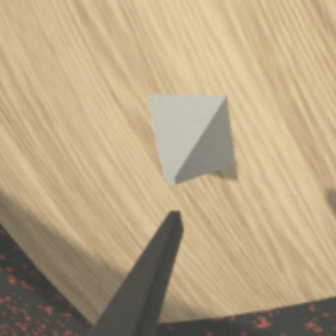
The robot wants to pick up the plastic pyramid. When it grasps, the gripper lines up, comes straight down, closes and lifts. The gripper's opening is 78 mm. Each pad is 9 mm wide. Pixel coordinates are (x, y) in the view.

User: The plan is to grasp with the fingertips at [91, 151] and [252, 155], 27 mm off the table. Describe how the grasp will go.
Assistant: It's held firmly, and lifts cleanly.
